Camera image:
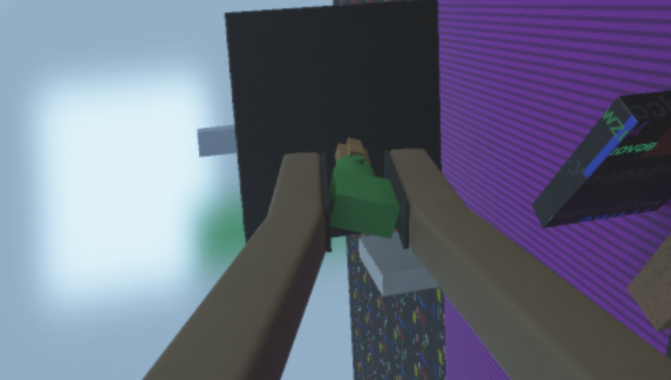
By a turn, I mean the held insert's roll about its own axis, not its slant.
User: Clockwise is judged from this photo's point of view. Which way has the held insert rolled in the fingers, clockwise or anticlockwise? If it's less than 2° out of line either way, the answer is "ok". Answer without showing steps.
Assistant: Clockwise

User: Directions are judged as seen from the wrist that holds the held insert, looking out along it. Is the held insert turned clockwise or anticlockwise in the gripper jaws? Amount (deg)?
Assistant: Clockwise, 15°
